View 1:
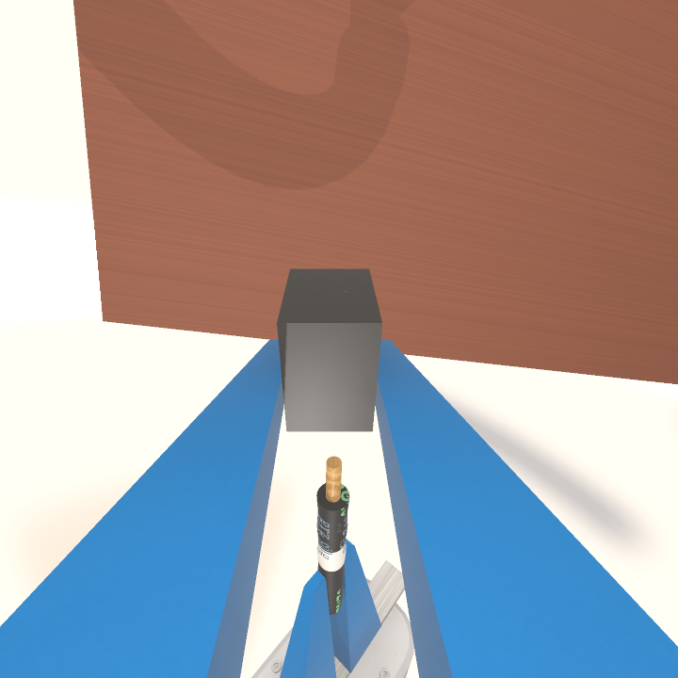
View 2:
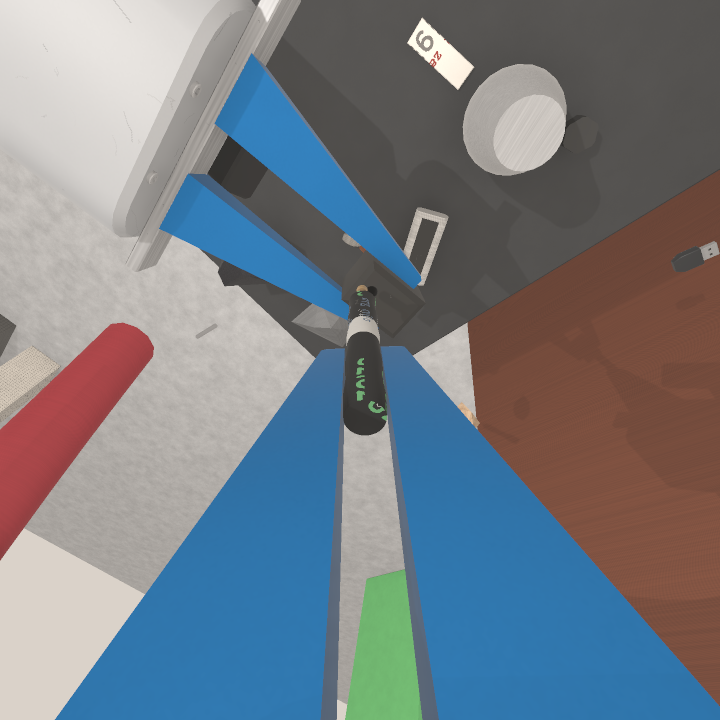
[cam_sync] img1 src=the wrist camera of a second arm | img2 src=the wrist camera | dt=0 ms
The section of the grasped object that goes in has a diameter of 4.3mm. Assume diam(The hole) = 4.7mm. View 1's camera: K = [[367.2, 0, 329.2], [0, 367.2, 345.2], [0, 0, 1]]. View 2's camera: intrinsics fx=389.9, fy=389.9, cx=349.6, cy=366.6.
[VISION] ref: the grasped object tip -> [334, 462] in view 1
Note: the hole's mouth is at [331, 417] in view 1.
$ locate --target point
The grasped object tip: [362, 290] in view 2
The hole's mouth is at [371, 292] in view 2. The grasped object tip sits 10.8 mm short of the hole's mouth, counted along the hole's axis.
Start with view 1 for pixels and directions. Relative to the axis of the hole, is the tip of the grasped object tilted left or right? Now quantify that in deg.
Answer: Right, 0.7°
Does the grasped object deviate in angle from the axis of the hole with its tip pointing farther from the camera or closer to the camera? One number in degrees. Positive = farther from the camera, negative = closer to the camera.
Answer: 0.2
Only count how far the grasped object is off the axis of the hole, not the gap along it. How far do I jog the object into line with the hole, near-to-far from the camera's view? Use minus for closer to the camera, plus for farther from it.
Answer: +6 mm
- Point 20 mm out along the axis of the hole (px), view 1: [331, 466]
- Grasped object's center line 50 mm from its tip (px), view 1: [331, 558]
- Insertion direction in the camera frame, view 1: [0.00, -0.84, -0.55]
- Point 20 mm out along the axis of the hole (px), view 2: [373, 309]
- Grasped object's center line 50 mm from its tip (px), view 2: [363, 348]
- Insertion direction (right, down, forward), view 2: [0.01, -0.48, 0.87]
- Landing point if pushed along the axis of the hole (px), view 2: [361, 282]
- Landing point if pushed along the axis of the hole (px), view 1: [334, 434]
